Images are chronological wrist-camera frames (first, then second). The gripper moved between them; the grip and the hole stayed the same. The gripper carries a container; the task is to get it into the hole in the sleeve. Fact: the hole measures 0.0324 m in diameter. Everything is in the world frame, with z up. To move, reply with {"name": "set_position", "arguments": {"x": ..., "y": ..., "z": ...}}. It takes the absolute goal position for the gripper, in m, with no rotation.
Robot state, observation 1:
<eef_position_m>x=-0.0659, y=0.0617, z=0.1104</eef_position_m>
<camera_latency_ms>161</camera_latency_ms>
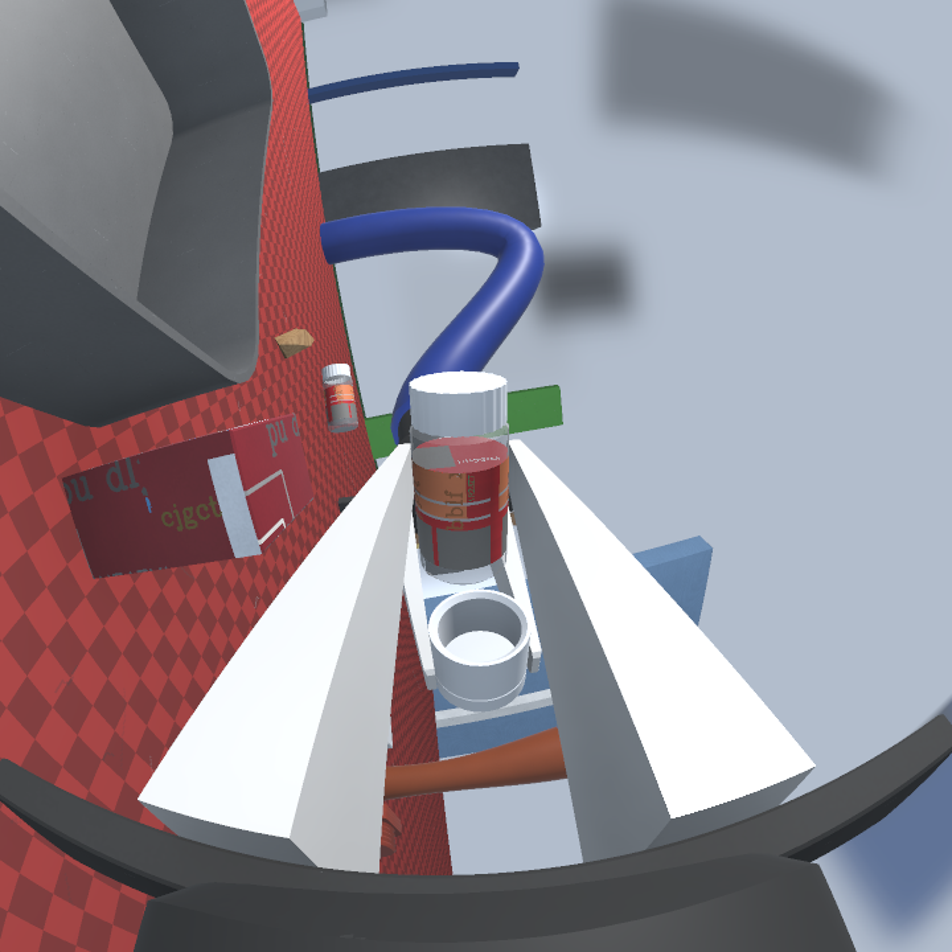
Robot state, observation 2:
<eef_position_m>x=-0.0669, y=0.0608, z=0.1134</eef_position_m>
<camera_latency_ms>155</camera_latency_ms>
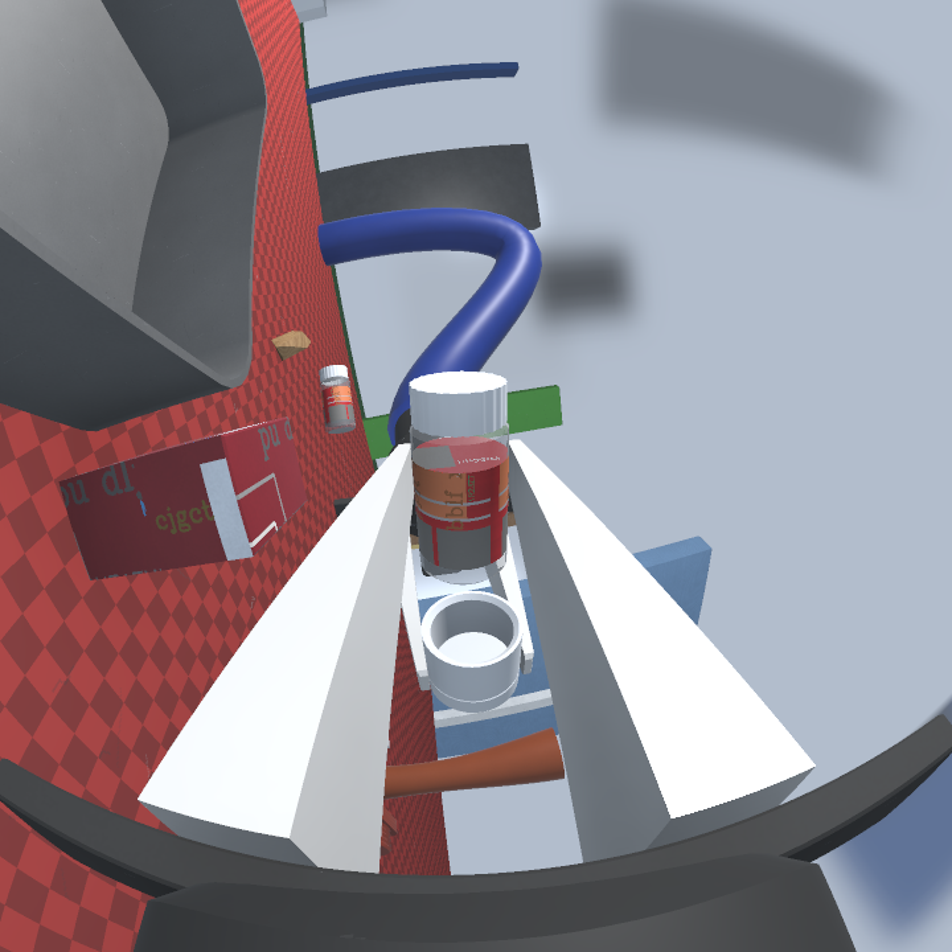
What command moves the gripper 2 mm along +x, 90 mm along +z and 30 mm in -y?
{"name": "set_position", "arguments": {"x": -0.0649, "y": 0.0308, "z": 0.2034}}

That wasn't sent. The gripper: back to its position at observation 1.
{"name": "set_position", "arguments": {"x": -0.0659, "y": 0.0617, "z": 0.1104}}
